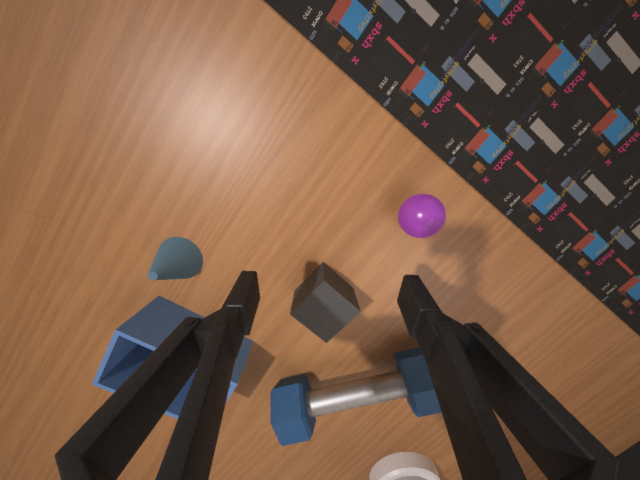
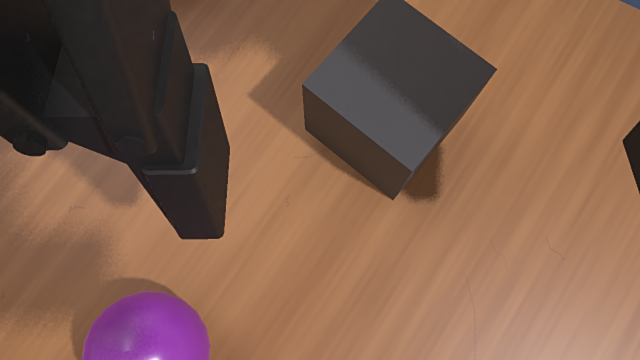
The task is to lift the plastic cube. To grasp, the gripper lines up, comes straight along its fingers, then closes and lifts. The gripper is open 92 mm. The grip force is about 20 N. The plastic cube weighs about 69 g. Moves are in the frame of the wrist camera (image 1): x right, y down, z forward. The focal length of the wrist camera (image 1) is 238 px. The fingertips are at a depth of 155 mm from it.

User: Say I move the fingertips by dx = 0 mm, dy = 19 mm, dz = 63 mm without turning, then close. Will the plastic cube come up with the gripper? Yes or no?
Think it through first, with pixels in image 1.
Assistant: Open fingertips: [277, 293] and [377, 295]
Their height above the table: 22 mm
Way in: clear.
The fingers overlap it by 24 mm from their tips.
Width at the pads: 59 mm
Once gripped, the pads press on it head-on.
Weight: about 69 g
Center of mass: [324, 300]
The pads can hold that.
Answer: Yes

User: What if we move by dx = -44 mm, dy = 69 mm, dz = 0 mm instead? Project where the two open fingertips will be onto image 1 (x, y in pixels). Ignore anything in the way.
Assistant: [191, 392] and [333, 394]

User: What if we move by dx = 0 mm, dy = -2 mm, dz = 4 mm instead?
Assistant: [260, 281] and [397, 284]

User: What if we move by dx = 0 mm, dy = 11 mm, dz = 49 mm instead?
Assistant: [273, 287] and [380, 289]

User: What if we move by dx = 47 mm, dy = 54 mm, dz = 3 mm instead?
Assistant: [331, 365] and [468, 367]
